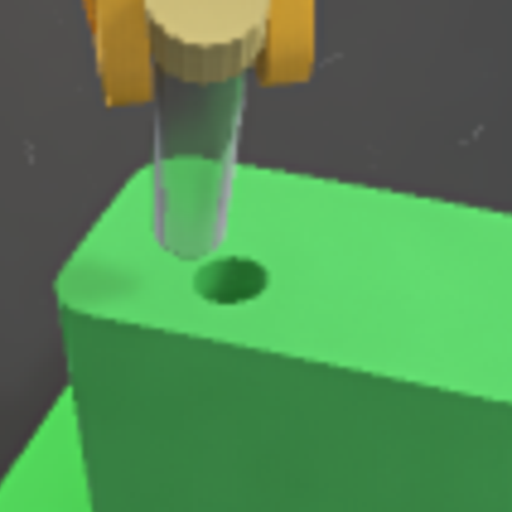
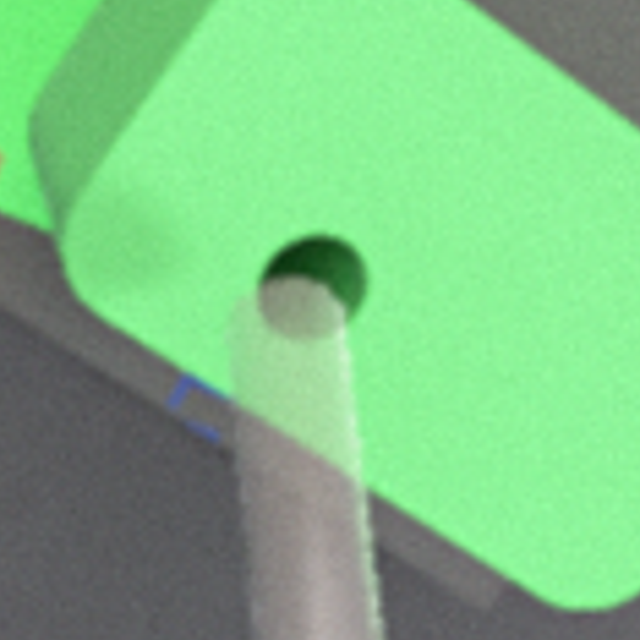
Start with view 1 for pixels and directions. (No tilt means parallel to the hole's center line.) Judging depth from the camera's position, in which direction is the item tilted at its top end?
Toward the camera's position
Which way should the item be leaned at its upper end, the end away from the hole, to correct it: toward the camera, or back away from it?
Back away from it
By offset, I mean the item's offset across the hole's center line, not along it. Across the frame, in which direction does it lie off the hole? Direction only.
left
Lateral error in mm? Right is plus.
-5.1 mm
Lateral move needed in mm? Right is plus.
5.1 mm
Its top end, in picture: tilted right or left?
right
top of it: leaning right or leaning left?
right
